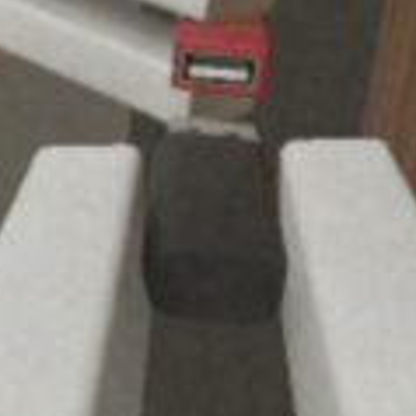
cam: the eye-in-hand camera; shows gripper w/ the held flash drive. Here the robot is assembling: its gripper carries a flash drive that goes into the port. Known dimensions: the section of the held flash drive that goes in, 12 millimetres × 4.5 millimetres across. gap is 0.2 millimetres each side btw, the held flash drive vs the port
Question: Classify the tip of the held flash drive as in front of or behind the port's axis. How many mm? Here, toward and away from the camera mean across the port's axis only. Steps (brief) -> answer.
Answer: Tip at (211, 135), port at (218, 69)
Gap along the axis ≈ 33.4 mm
Pushed straight in, it lands at (212, 70)
Its miss has a component of 0.8 px away from the viewer
Scale that way ≈ 5.6 px/mm
Offset = 0.8 / 5.6 = 0.1 mm
Answer: Behind, 0.1 mm

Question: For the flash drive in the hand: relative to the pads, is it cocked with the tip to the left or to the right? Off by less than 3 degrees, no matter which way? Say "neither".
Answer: neither

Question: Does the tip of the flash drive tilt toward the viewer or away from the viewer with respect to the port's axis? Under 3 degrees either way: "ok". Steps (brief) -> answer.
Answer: Tip at (211, 135)
30 mm back along its center line: (213, 213)
If it were straight, that would be at (208, 221)
The difference has a component of 8.7 px toward the viewer
At about 7.95 px/mm, that's 8.7 / 7.95 = 1.1 mm
Its tail end leans asin(1.1 / 30) = 2° that way, so its tip points away from the viewer
Answer: ok

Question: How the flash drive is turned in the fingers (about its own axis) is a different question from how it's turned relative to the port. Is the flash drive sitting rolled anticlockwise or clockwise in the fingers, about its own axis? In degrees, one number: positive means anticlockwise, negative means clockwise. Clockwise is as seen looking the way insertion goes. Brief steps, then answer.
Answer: Across its tip, its midline runs from (169, 129) to (252, 140)
Square in the fingers, that would run from (168, 136) to (253, 134)
So it's rolled about 9° clockwise
Answer: -9

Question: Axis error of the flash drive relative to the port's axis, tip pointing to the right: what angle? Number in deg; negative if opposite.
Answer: -1

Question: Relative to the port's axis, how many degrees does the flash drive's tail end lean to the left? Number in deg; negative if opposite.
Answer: -1
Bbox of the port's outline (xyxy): [181, 52, 256, 86]
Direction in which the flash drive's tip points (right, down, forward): [-0.01, -0.30, 0.95]
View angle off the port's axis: 16 degrees
